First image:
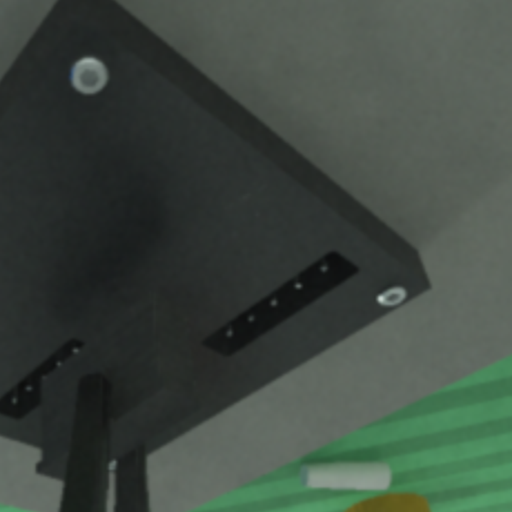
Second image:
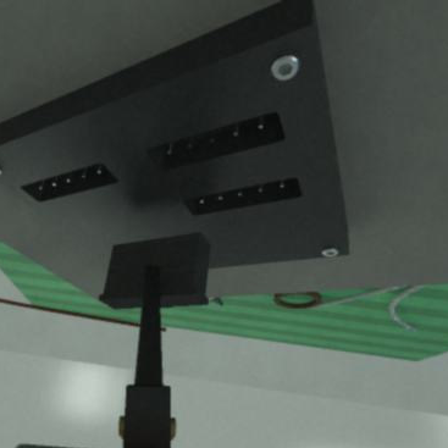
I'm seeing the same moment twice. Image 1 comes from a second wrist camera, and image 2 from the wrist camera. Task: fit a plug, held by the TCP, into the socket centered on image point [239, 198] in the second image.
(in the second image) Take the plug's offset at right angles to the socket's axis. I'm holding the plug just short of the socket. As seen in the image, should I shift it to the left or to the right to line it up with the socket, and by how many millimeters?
To the right, 23 mm
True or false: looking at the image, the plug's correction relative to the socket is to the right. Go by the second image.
True
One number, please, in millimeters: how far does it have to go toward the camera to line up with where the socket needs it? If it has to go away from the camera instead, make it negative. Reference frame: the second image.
+16 mm
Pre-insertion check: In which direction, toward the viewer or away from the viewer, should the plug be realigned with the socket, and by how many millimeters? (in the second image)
Toward the viewer, 16 mm
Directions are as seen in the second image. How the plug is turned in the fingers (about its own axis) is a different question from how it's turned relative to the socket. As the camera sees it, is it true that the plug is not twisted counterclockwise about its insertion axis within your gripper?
No
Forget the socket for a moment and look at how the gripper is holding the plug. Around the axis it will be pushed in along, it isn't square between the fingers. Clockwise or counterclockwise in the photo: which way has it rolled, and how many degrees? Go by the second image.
counterclockwise, 29.2 degrees
